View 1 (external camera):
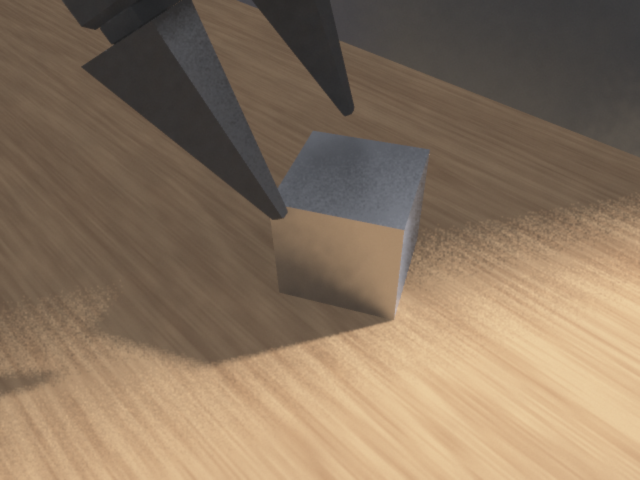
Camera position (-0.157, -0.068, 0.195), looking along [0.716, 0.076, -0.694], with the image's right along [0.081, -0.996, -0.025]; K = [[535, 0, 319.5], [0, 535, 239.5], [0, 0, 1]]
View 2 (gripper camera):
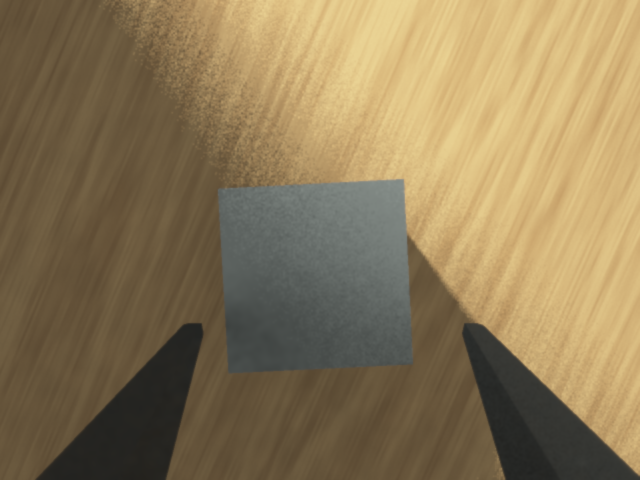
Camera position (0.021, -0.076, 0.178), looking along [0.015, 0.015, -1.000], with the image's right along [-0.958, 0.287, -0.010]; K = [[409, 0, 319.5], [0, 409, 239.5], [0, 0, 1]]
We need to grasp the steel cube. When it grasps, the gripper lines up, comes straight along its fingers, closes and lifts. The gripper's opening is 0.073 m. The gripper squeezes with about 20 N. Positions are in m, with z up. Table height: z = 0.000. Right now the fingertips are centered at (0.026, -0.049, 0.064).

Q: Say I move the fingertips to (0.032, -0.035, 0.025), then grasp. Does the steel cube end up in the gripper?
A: No
